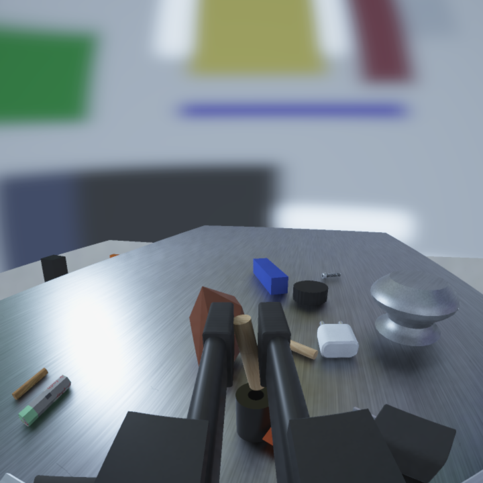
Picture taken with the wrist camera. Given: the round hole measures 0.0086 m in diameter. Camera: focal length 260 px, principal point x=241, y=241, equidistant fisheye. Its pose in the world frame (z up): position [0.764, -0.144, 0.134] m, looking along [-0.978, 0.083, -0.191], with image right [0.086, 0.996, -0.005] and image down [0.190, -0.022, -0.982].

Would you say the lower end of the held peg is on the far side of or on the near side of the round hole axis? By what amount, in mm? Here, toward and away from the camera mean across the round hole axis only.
near side, 6 mm
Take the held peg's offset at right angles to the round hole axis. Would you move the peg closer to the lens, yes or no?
No
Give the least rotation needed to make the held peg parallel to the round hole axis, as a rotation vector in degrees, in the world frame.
[-12, 0, 0]
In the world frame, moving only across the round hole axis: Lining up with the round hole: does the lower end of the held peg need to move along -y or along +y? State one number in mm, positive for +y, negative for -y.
0
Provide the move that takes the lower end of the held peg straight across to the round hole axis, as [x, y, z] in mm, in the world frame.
[-5.9, 0.2, 0.0]
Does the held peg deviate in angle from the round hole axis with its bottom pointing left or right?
right
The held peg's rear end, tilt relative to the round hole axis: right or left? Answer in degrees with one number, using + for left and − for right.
12
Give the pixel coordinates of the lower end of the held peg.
x=257, y=384
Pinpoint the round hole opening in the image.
x=255, y=394
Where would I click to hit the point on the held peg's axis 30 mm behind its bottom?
x=245, y=335
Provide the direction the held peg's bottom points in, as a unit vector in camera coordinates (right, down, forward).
[0.21, 0.96, 0.20]
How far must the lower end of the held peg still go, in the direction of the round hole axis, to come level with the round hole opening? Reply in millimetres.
13 mm
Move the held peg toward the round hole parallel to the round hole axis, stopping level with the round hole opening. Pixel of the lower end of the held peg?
x=257, y=402
